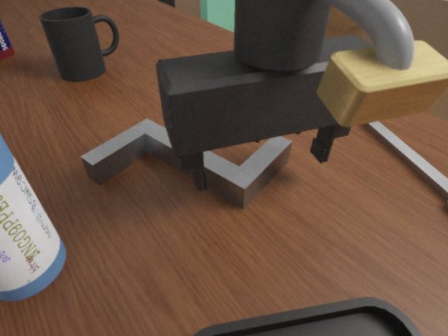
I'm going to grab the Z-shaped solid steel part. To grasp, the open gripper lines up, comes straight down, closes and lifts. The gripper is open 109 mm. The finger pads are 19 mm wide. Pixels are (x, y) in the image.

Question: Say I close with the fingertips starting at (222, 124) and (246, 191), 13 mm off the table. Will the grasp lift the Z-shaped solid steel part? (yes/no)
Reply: no
